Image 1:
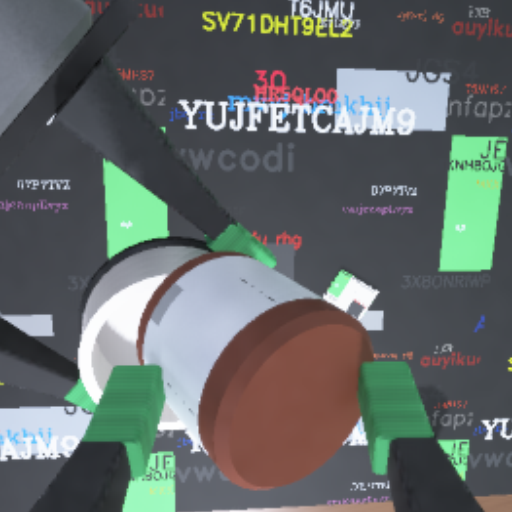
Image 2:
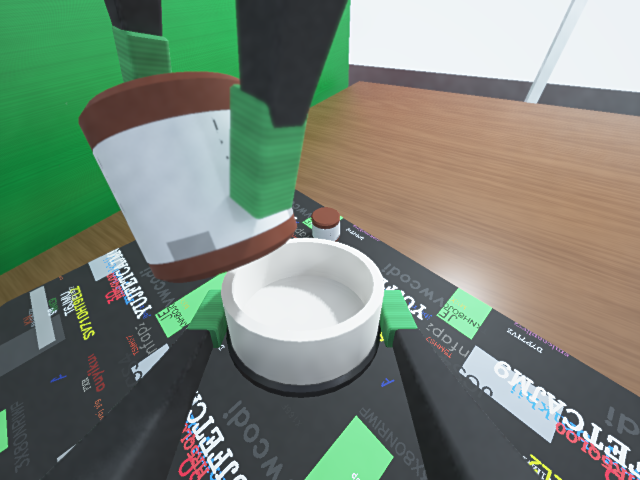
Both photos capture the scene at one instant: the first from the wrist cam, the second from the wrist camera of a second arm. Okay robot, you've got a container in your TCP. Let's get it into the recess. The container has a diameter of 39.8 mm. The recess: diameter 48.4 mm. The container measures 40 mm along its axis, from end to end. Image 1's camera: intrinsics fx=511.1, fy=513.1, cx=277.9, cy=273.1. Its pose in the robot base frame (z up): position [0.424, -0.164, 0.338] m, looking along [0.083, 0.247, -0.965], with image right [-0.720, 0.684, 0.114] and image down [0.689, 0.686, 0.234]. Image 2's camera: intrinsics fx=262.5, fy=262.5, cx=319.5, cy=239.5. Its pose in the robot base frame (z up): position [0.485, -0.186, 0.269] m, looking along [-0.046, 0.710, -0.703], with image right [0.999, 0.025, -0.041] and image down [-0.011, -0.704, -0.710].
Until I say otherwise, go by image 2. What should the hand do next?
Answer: Tilt the container's back end 13° right and 16° to the near side, pivoting on its leading end. Shift the container 21.2 mm right and 5.1 mm to the far side. Then guide it straight in.
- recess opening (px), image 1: [178, 357]
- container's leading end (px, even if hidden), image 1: [209, 323]
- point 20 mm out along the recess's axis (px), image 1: [185, 402]
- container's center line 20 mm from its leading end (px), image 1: [252, 360]
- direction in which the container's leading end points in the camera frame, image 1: [-0.58, -0.34, 0.74]
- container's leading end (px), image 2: [233, 251]
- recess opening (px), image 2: [303, 276]
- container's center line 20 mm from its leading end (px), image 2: [206, 183]
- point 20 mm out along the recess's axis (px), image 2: [302, 224]
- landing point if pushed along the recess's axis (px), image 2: [240, 293]
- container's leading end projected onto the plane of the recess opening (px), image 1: [201, 293]
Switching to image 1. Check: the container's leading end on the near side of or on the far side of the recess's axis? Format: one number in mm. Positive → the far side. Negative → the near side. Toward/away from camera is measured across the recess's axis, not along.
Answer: -19.5
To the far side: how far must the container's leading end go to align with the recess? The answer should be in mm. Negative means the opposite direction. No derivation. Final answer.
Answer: 19.5
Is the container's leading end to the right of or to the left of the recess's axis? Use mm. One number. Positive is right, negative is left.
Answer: 9.9
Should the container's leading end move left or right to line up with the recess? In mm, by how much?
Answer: left, 9.9 mm
